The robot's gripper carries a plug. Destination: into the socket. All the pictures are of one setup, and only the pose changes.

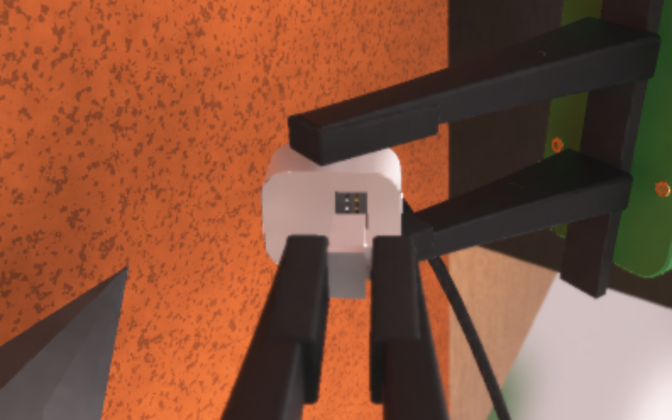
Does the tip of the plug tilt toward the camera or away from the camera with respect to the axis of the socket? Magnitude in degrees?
0.0°

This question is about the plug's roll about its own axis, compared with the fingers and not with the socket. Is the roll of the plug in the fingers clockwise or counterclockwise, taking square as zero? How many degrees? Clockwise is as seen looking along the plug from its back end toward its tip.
0.0°

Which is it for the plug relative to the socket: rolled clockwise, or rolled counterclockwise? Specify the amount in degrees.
0.0°

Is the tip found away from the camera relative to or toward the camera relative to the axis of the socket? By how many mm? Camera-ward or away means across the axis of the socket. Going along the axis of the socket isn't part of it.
0.0 mm

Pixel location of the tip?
(349, 232)

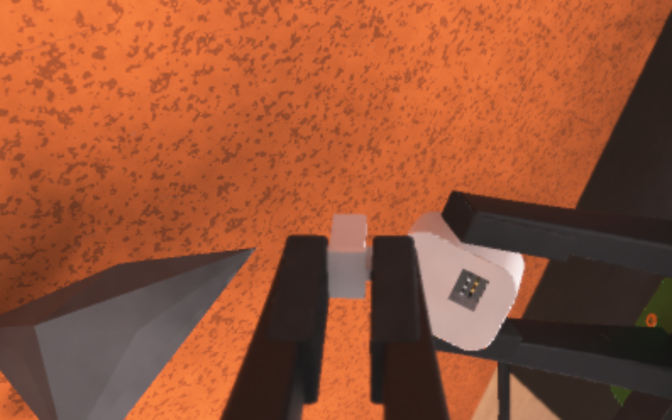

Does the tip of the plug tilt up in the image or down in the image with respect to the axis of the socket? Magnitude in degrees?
9.6° up

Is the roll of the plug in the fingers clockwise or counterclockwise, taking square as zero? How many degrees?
1.4° clockwise

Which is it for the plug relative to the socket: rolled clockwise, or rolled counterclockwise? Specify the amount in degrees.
19.0° counterclockwise

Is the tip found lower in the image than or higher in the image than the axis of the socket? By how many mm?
19.8 mm higher

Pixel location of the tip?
(349, 232)

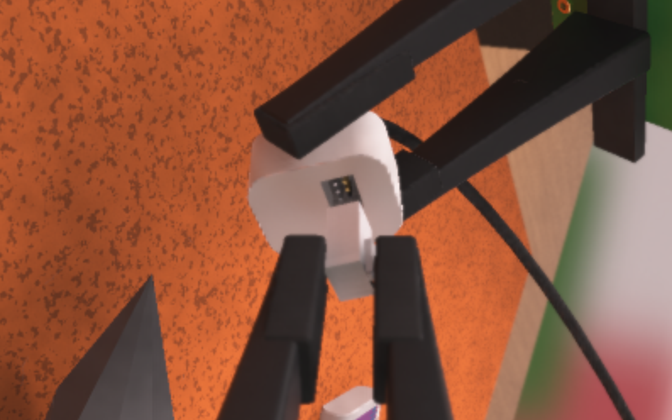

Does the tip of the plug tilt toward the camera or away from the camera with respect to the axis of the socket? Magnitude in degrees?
3.1° toward

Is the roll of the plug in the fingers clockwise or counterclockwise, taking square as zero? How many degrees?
16.2° counterclockwise

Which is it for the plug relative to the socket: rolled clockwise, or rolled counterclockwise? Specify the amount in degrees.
2.2° counterclockwise

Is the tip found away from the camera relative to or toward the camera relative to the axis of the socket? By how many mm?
0.6 mm away

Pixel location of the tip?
(349, 218)

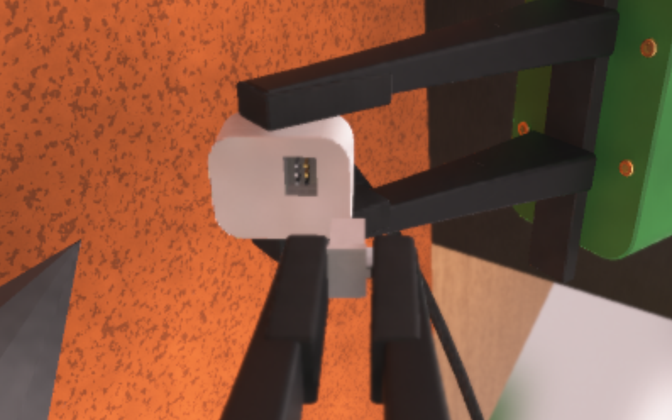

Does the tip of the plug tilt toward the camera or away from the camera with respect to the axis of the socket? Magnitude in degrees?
3.8° away

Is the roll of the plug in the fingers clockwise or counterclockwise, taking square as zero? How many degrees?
0.1° counterclockwise

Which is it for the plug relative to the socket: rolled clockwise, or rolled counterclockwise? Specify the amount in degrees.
0.0°

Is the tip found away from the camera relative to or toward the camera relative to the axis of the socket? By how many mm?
6.0 mm away

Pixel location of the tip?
(348, 237)

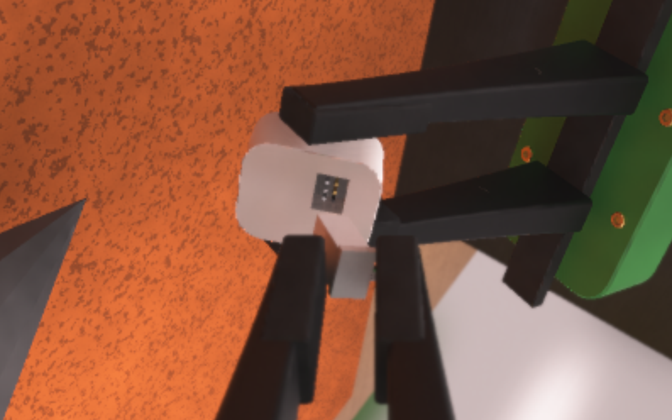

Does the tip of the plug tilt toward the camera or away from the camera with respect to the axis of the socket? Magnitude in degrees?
6.7° away

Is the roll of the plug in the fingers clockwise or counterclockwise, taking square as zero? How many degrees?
14.7° clockwise

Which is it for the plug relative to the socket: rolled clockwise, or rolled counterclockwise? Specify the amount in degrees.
2.9° clockwise

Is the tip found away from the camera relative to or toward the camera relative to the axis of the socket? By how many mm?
1.7 mm away

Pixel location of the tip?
(328, 233)

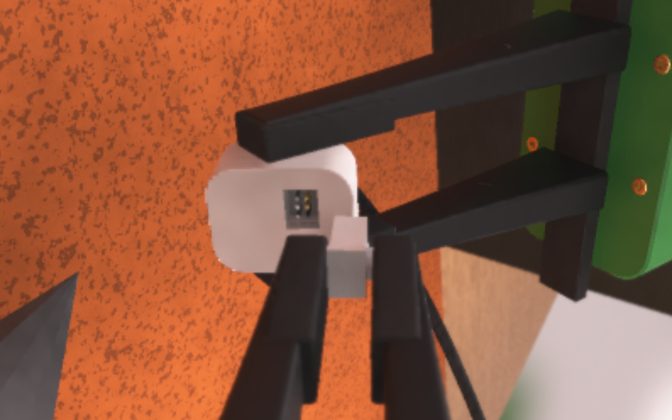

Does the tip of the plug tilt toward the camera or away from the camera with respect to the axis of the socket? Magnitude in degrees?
1.7° away

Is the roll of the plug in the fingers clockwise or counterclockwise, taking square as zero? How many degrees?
0.0°

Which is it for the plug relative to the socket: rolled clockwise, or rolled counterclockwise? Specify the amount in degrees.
0.9° clockwise

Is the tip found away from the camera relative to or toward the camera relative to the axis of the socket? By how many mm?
2.2 mm away

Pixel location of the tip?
(351, 235)

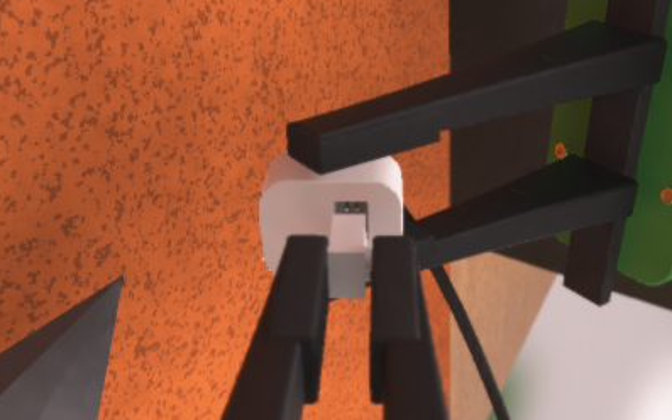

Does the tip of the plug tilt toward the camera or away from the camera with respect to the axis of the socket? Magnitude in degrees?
0.0°

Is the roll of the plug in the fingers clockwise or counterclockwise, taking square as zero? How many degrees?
0.0°

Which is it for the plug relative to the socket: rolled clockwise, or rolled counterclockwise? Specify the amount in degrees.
0.0°

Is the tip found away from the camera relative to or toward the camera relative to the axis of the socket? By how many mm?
0.1 mm away

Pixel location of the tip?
(349, 232)

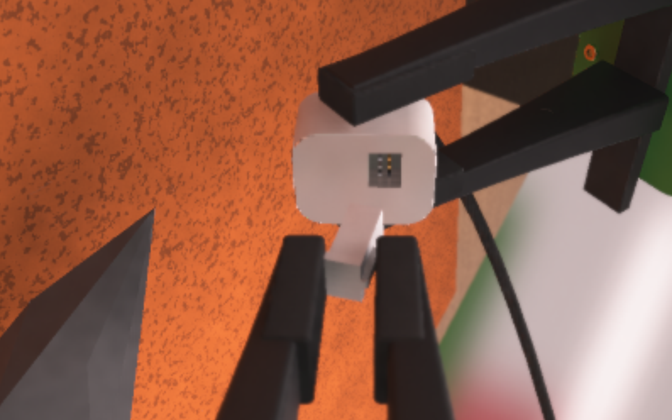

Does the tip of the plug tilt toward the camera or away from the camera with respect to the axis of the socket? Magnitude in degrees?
3.5° toward

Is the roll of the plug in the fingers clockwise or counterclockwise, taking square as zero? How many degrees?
0.4° counterclockwise

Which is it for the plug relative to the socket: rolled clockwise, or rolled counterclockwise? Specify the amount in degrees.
0.0°

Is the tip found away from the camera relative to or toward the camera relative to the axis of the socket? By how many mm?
3.0 mm away

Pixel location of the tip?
(367, 220)
